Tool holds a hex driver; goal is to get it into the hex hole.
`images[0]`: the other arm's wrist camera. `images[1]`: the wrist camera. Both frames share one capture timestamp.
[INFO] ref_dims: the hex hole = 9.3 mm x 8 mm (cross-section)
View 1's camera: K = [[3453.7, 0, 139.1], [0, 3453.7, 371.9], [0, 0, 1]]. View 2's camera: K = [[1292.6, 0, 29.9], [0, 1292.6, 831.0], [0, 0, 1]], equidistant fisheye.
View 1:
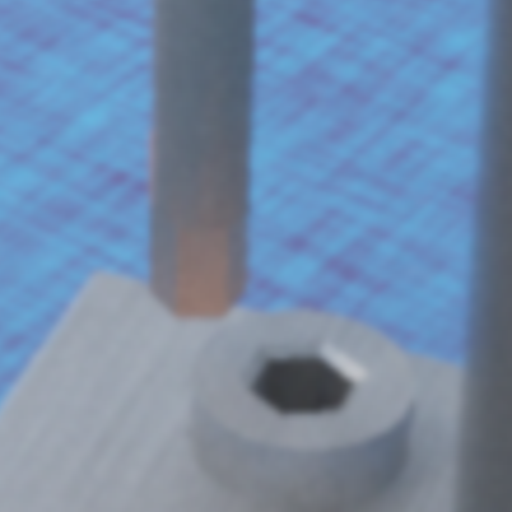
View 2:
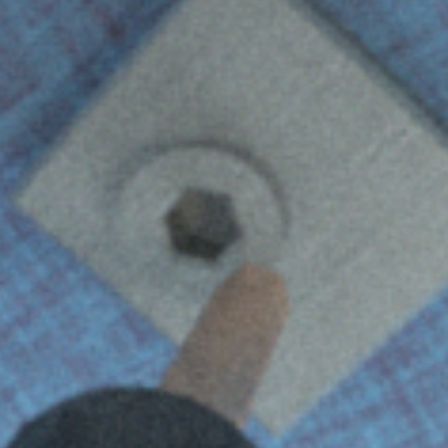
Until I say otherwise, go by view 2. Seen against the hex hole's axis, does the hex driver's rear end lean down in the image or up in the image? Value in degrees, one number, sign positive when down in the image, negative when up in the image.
0
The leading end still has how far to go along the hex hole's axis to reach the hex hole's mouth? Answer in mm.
6.0 mm
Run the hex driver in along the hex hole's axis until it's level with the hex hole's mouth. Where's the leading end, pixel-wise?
(263,282)
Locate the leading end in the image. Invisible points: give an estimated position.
(255,295)
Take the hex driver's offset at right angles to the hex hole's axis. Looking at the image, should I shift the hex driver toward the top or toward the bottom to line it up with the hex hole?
Shift it toward the top of the image.
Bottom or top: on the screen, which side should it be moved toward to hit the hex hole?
top
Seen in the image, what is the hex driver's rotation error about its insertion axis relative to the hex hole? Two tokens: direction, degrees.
clockwise 6
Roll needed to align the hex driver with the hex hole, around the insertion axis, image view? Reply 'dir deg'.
ccw 6
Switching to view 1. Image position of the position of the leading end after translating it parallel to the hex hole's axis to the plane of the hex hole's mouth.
(195,351)
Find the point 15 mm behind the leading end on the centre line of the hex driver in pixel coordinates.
(201,151)
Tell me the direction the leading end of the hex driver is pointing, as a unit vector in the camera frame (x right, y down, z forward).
[-0.01, 0.78, 0.63]
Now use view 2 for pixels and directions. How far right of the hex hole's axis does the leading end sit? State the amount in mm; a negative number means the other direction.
+7.9
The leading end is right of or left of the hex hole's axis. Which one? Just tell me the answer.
Right
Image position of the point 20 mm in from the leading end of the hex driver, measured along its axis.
(228,349)
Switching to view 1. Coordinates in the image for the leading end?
(198,295)
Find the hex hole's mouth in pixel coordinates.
(303,377)
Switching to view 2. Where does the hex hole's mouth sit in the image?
(199,227)
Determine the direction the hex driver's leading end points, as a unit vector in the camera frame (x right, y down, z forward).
[0.28, -0.62, 0.73]
